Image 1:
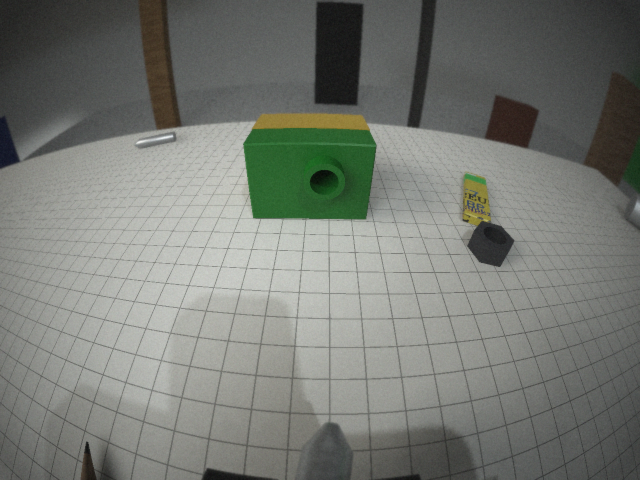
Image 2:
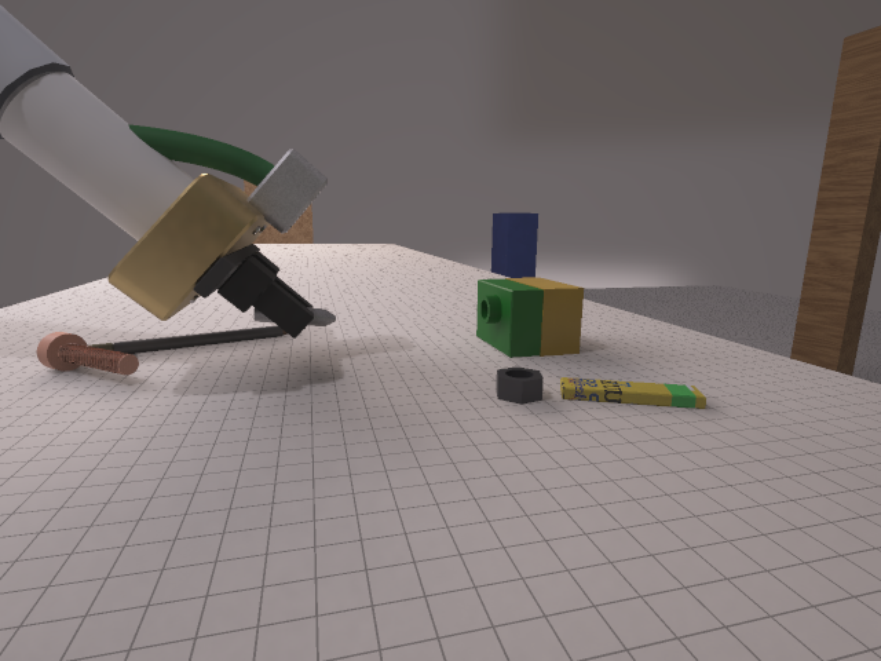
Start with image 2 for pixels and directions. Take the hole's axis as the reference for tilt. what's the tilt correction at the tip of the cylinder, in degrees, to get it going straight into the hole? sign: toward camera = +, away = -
-9°
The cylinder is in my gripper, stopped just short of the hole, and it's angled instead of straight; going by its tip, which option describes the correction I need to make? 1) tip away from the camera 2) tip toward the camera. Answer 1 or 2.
1
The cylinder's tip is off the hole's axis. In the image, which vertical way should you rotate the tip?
Up
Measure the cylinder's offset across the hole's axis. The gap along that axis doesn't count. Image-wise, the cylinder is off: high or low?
Low
